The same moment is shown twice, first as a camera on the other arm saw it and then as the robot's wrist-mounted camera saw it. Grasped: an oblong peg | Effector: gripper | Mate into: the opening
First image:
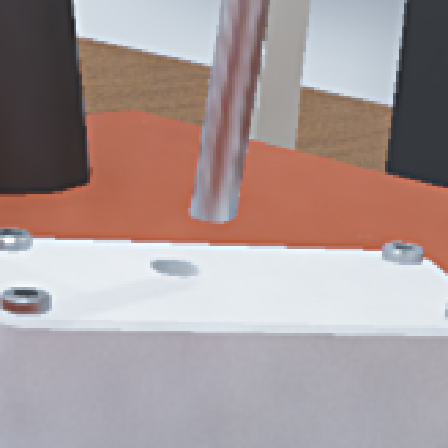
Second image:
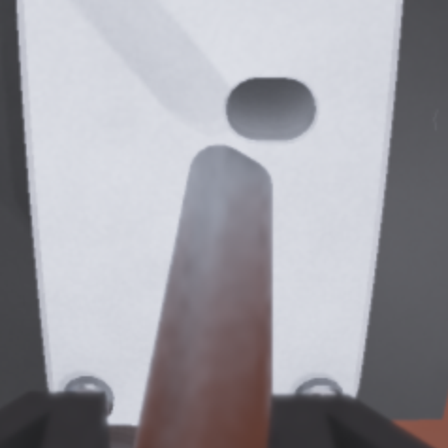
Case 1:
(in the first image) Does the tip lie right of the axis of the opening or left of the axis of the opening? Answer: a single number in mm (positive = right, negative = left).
5
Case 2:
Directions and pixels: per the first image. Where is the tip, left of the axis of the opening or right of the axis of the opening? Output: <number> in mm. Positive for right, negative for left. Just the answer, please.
5
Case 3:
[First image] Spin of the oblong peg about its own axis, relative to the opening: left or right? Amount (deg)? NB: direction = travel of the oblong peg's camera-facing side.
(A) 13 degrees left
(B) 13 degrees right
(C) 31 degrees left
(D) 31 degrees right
C
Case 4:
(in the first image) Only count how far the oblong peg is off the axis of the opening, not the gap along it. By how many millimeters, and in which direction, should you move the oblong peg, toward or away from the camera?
4 mm away from the camera
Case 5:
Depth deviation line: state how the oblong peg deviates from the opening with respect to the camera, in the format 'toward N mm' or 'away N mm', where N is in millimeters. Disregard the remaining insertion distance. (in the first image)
toward 4 mm
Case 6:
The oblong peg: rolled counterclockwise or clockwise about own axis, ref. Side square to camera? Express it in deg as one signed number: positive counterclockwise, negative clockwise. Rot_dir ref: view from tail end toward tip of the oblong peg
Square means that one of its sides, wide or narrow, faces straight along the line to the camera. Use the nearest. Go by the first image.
-17
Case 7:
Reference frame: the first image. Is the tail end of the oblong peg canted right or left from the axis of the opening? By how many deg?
3 degrees right
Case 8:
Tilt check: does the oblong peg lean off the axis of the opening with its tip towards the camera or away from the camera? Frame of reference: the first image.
away
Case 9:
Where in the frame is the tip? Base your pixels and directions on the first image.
(213, 213)
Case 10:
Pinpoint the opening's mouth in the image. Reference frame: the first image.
(175, 266)
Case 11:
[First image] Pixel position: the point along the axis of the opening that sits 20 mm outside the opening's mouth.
(187, 137)
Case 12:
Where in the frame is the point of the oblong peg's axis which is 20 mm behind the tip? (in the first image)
(233, 82)
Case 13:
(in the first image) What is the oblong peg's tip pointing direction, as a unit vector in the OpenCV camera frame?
[-0.16, 0.95, 0.27]
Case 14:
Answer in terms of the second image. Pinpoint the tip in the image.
(231, 179)
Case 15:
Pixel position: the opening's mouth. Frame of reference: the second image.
(271, 110)
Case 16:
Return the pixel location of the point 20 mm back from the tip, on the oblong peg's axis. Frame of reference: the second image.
(220, 288)
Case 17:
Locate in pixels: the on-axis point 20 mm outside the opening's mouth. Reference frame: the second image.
(290, 184)
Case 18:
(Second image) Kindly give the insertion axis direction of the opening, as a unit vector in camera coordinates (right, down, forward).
[0.01, -0.46, 0.89]
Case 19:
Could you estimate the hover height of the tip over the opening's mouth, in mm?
10
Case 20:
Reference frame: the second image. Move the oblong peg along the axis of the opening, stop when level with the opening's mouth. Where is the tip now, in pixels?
(227, 144)
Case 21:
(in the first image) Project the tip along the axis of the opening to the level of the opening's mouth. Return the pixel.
(207, 276)
